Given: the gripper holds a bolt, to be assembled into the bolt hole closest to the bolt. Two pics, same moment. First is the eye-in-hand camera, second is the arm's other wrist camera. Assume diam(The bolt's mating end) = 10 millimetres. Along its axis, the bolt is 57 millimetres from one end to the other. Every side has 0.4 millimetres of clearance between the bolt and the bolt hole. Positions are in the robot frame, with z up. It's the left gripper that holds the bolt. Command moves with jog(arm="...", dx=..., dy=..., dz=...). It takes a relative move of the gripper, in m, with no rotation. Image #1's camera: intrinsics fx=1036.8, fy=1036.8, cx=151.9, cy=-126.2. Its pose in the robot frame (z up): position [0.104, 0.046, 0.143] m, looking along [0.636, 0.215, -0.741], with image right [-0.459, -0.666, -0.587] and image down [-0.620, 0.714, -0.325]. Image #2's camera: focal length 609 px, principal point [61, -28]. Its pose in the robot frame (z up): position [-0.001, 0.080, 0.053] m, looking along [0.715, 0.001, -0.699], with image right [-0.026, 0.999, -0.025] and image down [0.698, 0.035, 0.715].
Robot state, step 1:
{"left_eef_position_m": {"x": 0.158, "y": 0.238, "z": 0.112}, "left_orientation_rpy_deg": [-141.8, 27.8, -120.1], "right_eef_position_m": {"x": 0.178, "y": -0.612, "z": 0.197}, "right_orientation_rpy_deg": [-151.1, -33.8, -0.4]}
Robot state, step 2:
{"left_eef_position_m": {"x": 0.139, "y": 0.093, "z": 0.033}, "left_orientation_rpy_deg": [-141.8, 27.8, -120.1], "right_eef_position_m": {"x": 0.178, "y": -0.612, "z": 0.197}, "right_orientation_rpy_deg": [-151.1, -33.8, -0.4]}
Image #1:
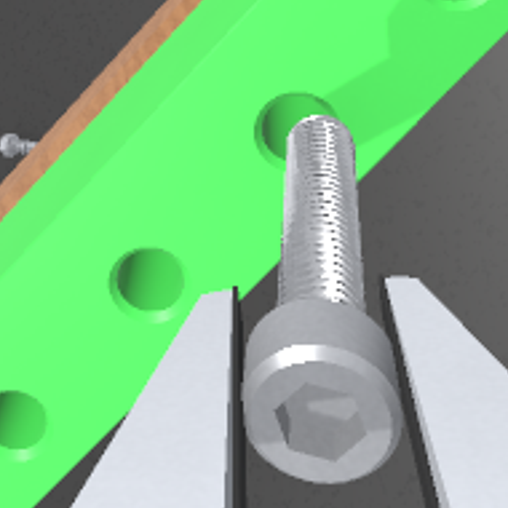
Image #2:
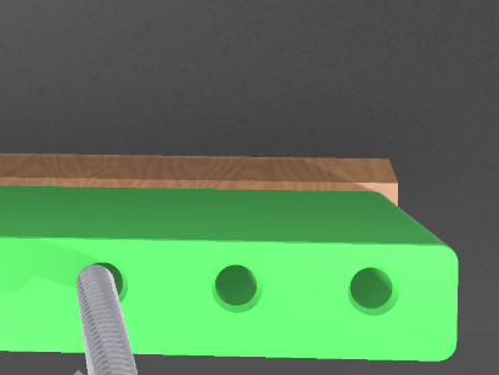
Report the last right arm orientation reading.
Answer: [-151.1, -33.8, -0.4]

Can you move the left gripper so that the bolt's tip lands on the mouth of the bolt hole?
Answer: jog(arm="left", dx=0.004, dy=0.002, dz=-0.001)
